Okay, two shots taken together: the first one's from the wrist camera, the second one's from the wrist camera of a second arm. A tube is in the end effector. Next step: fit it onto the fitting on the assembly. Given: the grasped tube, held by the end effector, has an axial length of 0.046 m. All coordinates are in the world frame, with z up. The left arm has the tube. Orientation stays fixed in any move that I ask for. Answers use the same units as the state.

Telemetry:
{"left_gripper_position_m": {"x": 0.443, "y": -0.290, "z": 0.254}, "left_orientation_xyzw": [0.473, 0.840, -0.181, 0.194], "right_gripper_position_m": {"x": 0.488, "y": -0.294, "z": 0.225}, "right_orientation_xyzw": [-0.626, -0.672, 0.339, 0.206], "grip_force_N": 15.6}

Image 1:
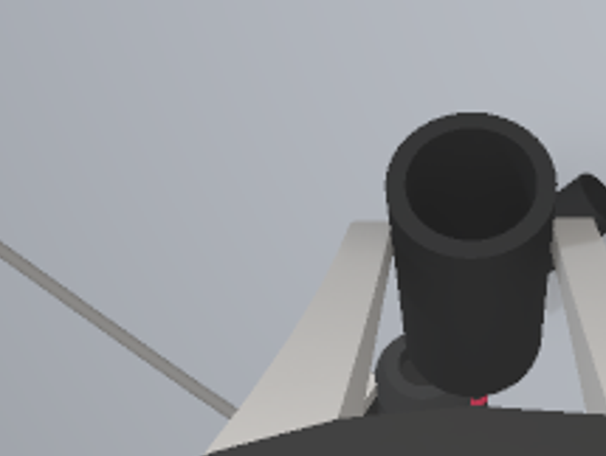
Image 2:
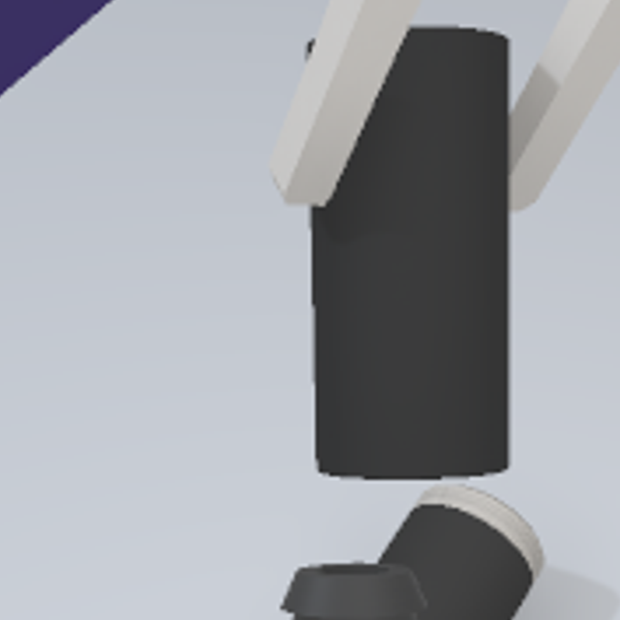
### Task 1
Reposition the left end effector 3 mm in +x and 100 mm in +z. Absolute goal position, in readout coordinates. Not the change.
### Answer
{"x": 0.446, "y": -0.290, "z": 0.354}
